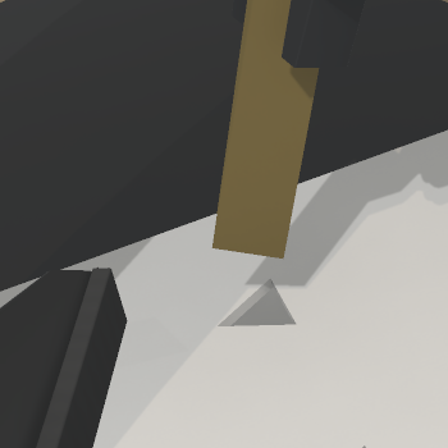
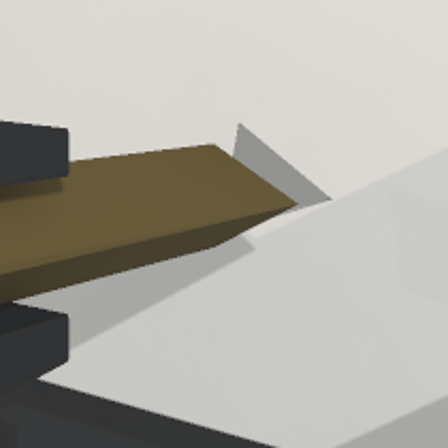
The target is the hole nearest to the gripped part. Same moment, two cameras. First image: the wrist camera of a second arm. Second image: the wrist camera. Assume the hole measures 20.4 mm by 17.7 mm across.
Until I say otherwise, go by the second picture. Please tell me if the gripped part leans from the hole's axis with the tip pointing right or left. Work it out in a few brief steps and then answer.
Tip at [241, 198]
50 mm back along its center line: [37, 240]
If it were straight, that would be at [193, 282]
The difference has a component of 163.8 px left
At about 8.53 px/mm, that's 163.8 / 8.53 = 19.2 mm
Its tail end leans asin(19.2 / 50) = 23° that way, so its tip points right
So: right
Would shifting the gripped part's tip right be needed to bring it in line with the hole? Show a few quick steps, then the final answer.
Tip at [241, 198], hole at [262, 185]
Gap along the axis ≈ 21.7 mm
Pushed straight in, it lands at [254, 175]
Its miss has a component of 8.8 px left
Scale that way ≈ 5.87 px/mm
Offset = 8.8 / 5.87 = 1.5 mm
So: yes
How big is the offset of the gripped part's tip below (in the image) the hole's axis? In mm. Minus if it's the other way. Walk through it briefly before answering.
Tip at [241, 198], hole at [262, 185]
Gap along the axis ≈ 21.7 mm
Pushed straight in, it lands at [254, 175]
Its miss has a component of 9.2 px toward the top of the picture
Scale that way ≈ 5.65 px/mm
Offset = 9.2 / 5.65 = 1.6 mm
So: -1.6
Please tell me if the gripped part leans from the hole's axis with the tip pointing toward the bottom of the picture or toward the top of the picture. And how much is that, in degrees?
down, 3 degrees
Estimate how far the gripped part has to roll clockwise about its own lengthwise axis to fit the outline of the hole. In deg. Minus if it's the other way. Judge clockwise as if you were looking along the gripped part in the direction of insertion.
+11
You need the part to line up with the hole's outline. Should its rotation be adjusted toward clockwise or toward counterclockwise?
It should be adjusted toward clockwise.
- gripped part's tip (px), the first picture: [248, 243]
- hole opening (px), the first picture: [261, 309]
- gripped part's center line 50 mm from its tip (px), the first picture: [281, 41]
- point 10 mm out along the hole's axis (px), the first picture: [251, 279]
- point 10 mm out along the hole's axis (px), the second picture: [257, 195]
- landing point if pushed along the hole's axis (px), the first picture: [269, 309]
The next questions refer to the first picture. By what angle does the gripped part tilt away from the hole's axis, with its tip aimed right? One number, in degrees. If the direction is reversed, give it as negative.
-22
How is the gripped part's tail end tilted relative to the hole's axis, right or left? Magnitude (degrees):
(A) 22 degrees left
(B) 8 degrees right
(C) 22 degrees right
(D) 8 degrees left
C
